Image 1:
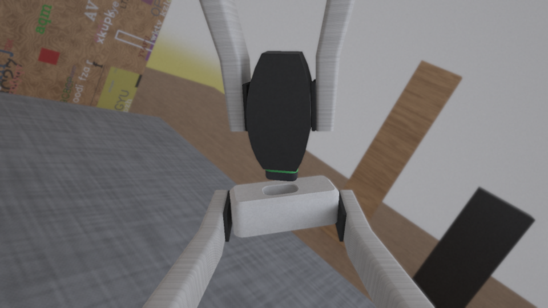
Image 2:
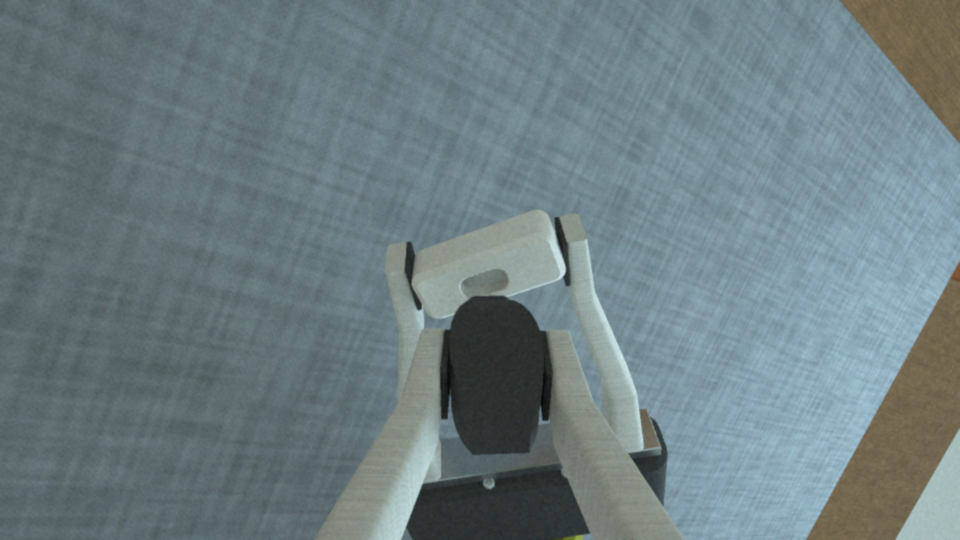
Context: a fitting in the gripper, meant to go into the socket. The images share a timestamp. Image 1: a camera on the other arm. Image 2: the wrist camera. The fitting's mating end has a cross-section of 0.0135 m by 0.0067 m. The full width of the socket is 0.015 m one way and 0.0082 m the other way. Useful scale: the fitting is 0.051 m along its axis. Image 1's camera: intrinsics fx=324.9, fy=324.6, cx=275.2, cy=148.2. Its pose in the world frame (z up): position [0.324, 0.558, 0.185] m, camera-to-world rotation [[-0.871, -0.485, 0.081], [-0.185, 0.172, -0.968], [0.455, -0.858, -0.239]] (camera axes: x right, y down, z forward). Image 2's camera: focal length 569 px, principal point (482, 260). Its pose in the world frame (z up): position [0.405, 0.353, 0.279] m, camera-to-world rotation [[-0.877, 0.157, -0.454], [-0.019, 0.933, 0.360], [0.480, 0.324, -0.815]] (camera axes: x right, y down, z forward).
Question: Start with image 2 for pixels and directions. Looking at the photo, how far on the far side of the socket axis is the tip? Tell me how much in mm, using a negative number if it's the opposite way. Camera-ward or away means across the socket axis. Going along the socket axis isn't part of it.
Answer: 2.4
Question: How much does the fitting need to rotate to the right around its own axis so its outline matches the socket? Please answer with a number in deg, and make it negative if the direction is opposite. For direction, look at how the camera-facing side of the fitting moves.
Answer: -22.0
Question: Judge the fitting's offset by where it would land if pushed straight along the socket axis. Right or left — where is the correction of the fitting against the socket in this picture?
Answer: Left
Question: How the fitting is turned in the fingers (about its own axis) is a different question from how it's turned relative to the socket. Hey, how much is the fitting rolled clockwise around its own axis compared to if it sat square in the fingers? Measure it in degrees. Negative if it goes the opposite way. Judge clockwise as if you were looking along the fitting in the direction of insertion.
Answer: 0.1
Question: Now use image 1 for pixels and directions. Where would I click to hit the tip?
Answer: (281, 177)
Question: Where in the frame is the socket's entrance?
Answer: (280, 189)
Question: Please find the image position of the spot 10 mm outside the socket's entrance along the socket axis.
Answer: (279, 168)
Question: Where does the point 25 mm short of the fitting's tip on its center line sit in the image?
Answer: (282, 119)
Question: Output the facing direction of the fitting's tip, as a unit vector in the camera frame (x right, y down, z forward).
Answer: [0.00, 0.93, 0.36]
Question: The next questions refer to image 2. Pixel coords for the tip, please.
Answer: (488, 304)
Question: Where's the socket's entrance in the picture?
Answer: (484, 284)
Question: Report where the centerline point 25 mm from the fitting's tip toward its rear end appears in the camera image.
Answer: (494, 360)
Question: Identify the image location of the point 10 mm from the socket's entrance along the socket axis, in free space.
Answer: (485, 304)
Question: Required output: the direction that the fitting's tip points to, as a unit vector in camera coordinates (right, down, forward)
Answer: [-0.05, -0.53, 0.84]
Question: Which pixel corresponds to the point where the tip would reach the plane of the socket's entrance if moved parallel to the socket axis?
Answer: (487, 290)
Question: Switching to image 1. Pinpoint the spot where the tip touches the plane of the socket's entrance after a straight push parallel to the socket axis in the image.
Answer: (281, 191)
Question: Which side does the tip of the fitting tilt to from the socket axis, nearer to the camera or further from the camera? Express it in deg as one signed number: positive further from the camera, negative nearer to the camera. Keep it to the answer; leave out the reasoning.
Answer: -0.1
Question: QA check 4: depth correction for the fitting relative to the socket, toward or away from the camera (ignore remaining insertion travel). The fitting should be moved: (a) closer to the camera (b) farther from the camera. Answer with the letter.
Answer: b
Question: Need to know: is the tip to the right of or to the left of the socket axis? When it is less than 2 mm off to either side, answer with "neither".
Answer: neither
